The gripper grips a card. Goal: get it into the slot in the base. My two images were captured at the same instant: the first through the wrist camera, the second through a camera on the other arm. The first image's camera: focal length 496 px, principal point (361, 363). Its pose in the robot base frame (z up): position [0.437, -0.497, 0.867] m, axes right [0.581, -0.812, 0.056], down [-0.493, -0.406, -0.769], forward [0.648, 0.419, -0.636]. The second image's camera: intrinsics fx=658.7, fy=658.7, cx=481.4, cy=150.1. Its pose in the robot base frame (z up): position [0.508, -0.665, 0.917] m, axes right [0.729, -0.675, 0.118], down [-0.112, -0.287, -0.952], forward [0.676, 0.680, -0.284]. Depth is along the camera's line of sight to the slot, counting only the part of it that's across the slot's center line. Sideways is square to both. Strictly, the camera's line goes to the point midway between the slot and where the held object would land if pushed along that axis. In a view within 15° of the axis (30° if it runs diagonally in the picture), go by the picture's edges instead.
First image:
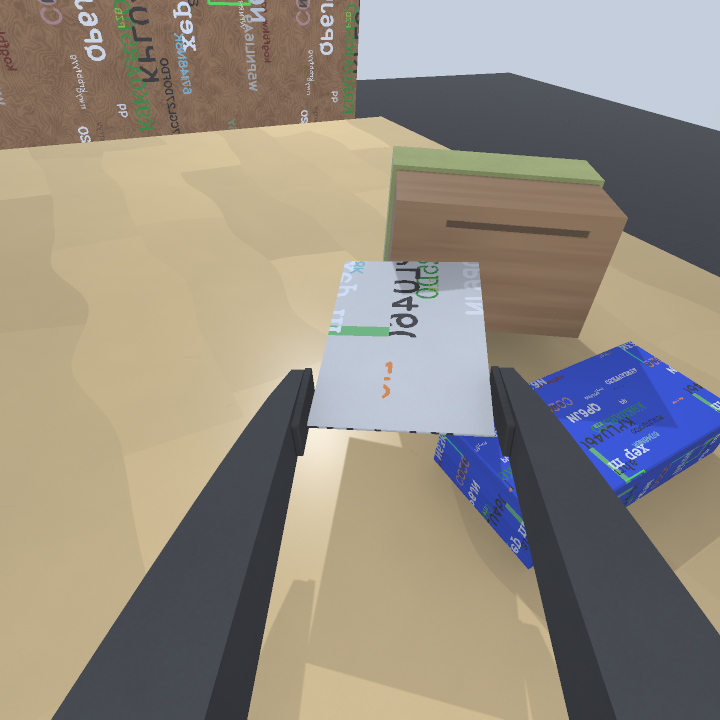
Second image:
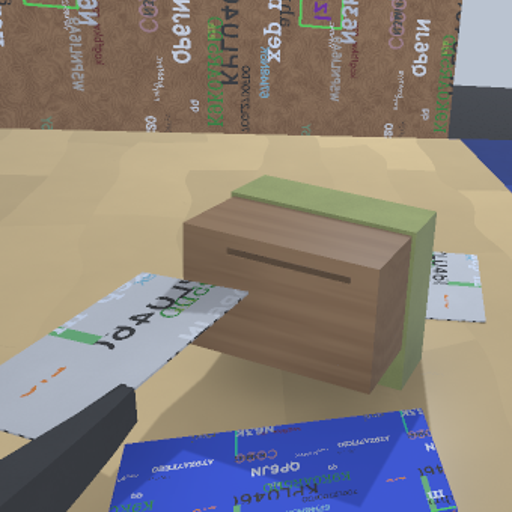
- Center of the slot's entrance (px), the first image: (517, 229)
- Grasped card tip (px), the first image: (410, 262)
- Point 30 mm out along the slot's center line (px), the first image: (533, 266)
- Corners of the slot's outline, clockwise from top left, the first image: (447, 220), (590, 231), (587, 238), (446, 227)
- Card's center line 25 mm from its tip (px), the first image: (408, 300)
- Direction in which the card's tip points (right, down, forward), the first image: [0.11, -0.71, 0.70]
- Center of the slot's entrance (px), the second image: (286, 265)
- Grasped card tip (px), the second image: (194, 282)
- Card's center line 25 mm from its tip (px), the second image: (149, 315)
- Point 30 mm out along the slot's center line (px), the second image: (242, 299)
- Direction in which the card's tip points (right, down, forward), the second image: [0.31, -0.34, 0.89]
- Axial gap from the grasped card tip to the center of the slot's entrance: 0.4 cm
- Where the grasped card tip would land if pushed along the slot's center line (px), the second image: (200, 278)
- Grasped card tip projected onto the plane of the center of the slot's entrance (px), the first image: (410, 258)

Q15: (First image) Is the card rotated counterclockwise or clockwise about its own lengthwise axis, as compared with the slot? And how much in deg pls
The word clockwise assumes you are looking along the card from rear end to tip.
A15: 6 degrees counterclockwise

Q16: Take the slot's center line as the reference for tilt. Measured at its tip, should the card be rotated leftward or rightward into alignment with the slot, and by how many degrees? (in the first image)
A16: Leftward, 5°

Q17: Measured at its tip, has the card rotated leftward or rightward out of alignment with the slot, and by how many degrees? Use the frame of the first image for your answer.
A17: Rightward, 5°

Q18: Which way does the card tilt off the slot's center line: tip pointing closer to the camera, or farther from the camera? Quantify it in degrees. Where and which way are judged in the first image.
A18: 5 degrees closer

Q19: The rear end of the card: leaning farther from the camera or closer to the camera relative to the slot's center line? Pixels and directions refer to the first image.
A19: Farther

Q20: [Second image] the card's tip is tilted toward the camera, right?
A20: yes

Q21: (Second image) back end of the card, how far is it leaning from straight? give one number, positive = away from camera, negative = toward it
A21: +6°
